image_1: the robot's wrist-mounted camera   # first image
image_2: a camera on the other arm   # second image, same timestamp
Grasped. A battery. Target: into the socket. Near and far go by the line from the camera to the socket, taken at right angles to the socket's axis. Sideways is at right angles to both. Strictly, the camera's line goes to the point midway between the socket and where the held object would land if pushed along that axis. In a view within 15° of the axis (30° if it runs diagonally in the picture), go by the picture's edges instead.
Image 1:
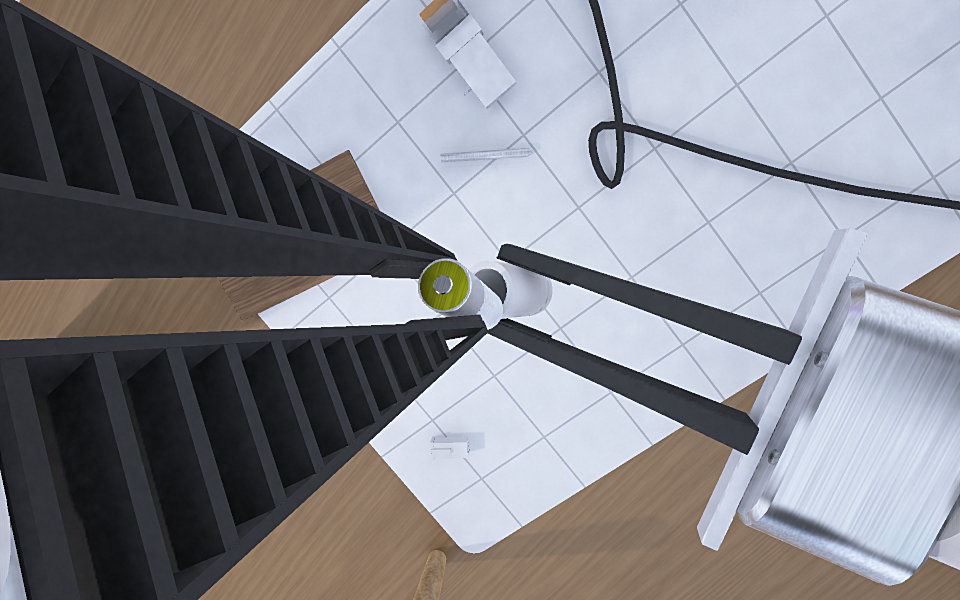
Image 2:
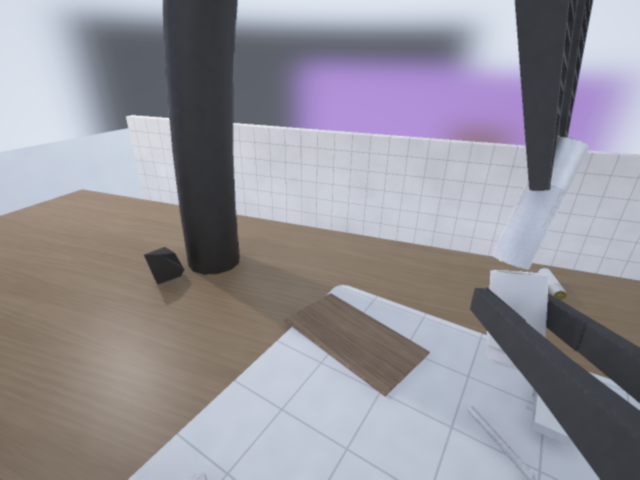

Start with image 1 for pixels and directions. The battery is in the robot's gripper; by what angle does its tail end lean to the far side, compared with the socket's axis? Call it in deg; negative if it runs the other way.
-18
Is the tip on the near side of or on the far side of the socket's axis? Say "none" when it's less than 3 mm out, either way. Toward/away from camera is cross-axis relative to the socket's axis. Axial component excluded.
none
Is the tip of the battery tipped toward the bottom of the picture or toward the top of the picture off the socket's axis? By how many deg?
down, 9°
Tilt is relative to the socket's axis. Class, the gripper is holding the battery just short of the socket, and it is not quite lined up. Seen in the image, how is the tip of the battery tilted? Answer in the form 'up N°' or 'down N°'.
down 9°
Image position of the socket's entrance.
[486, 290]
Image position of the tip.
[482, 310]
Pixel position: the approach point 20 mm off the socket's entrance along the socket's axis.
[456, 290]
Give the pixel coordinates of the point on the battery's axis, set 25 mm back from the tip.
[466, 299]
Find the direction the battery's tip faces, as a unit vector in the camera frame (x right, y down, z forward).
[0.21, 0.14, 0.97]
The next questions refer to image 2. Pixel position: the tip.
[509, 262]
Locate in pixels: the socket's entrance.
[518, 272]
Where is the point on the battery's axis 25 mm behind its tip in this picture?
[537, 204]
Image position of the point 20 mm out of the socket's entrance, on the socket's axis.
[521, 224]
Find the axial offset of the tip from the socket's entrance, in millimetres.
4.1 mm
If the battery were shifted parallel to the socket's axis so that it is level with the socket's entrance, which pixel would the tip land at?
[508, 272]
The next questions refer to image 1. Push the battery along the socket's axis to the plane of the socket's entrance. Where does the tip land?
[488, 309]
